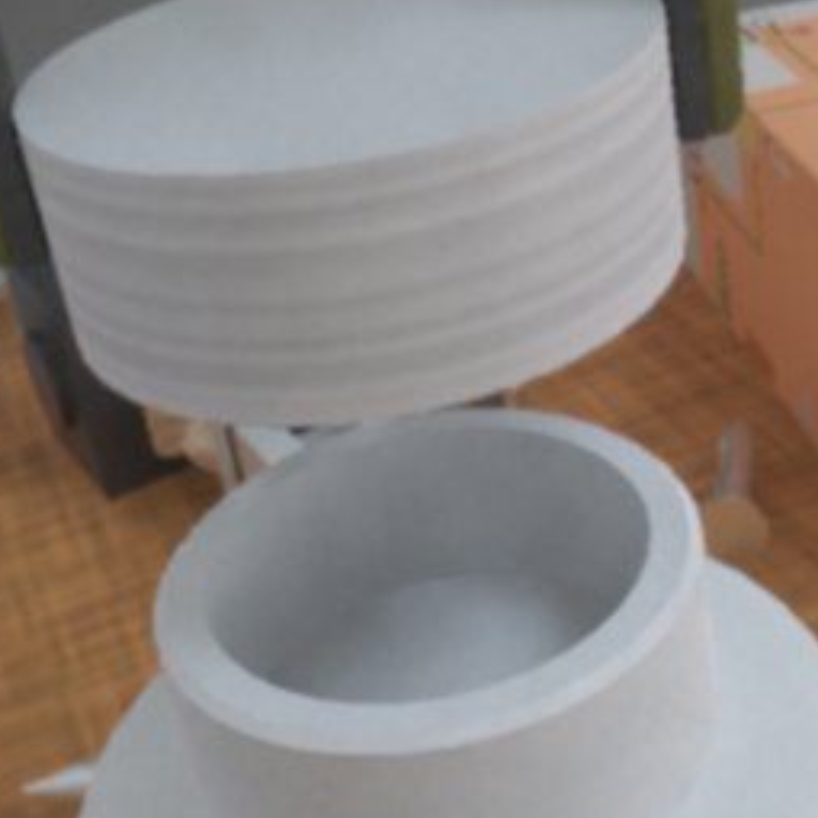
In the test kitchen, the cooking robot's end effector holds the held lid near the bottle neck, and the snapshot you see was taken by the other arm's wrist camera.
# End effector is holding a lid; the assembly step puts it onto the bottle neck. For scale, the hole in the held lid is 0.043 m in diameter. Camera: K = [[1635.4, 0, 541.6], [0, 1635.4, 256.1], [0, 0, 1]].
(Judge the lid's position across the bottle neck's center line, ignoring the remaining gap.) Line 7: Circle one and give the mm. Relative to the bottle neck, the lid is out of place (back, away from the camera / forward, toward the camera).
Back, away from the camera, 9.1 mm

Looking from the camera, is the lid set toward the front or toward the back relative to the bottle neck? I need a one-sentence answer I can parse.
It is set toward the back.
